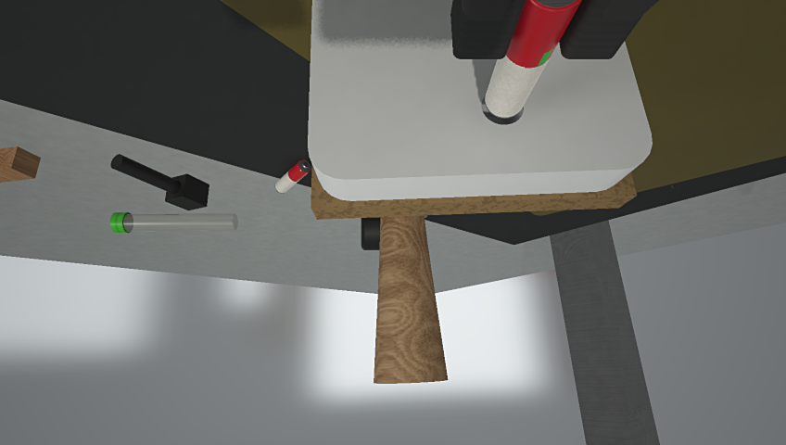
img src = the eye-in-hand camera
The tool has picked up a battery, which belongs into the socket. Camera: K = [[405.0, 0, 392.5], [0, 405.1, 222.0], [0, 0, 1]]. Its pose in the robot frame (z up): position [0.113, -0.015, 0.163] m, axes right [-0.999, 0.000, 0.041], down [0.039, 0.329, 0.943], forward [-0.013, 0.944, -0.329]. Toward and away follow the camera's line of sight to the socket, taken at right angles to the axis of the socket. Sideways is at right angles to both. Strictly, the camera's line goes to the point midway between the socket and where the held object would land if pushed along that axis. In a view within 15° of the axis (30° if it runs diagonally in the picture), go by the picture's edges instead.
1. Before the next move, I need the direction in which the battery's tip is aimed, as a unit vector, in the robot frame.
[-0.08, 0.98, -0.17]
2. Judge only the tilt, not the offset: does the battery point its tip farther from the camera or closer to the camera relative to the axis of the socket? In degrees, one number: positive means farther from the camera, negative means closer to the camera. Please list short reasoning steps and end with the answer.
Tip at [503, 101]
30 mm back along its center line: [533, 33]
If it were straight, that would be at [541, 11]
The difference has a component of 21.6 px closer to the camera
At about 3.82 px/mm, that's 21.6 / 3.82 = 5.7 mm
Its rear end leans asin(5.7 / 30) = 11° that way, so its tip points farther from the camera
Answer: 11
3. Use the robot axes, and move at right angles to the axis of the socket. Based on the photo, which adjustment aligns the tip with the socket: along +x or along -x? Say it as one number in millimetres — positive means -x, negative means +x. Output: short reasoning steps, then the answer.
Move right ≈ 0.2 mm, along [-0.89, 0.00, 0.45]
Move farther from the camera ≈ 3.2 mm, along [-0.45, 0.00, -0.89]
x: 0.2 × -0.89 + 3.2 × -0.45 = -1.6 mm
Answer: 1.6
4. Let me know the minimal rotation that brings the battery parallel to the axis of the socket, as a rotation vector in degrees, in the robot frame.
[10, 0, -5]
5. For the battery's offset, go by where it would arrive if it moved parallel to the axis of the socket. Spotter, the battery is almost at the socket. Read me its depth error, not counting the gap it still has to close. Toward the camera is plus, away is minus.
+3.2 mm
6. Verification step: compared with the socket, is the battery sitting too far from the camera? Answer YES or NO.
NO
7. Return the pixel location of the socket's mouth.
[502, 106]
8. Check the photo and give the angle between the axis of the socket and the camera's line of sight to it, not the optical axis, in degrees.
38°
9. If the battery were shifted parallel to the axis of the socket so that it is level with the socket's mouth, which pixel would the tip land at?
[498, 114]
